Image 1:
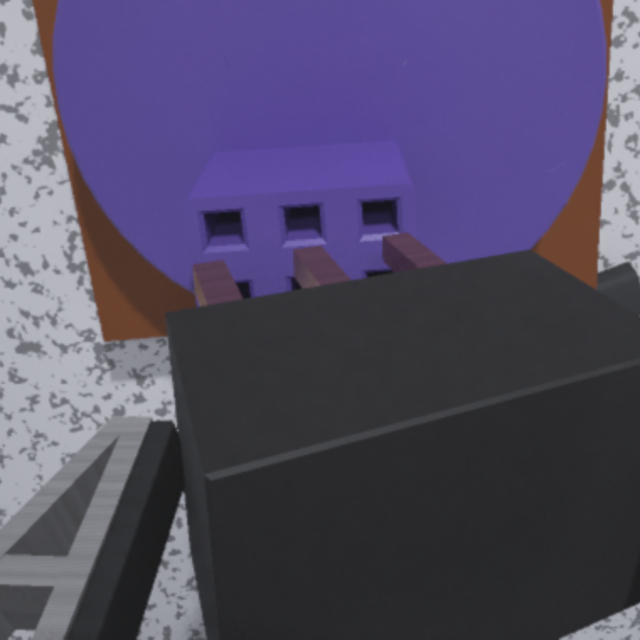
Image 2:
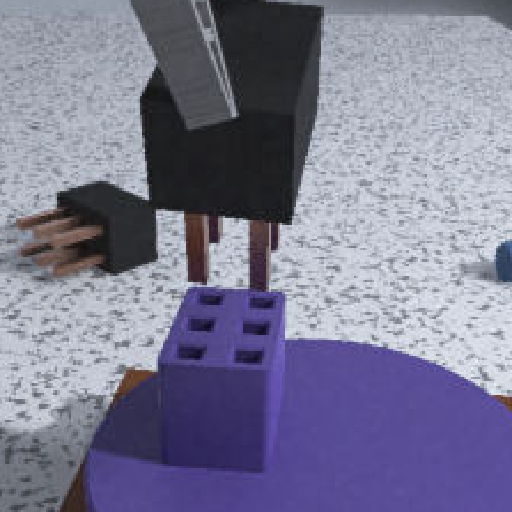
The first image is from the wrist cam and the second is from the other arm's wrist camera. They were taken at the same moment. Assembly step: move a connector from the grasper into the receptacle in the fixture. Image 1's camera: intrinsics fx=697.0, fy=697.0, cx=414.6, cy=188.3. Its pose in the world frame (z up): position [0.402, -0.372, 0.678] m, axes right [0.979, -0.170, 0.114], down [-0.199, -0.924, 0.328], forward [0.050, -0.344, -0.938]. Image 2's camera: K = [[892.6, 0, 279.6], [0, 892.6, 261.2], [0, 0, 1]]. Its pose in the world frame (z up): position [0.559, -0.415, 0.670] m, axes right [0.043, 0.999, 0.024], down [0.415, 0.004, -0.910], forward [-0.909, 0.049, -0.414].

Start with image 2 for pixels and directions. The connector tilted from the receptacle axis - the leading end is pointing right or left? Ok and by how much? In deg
Right, 1°
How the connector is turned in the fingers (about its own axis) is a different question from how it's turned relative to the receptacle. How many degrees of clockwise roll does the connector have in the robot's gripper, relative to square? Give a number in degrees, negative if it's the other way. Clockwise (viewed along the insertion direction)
-1
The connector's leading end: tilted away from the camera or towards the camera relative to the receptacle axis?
Away
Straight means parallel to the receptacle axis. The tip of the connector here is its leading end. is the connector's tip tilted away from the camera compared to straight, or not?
yes
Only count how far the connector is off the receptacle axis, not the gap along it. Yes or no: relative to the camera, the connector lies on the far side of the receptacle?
No
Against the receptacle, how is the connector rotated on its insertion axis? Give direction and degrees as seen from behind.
Clockwise 3°
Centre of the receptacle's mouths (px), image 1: (306, 260)
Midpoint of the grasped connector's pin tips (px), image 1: (309, 304)
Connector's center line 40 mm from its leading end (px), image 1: (452, 512)
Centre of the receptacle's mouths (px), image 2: (226, 324)
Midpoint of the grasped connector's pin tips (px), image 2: (240, 241)
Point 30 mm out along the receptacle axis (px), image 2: (226, 194)
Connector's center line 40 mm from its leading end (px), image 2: (239, 69)
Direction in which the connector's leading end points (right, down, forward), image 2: [-0.02, 0.74, 0.68]
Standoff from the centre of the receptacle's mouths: 20.4 mm
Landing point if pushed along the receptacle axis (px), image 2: (240, 328)
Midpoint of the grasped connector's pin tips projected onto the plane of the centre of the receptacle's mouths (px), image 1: (312, 240)
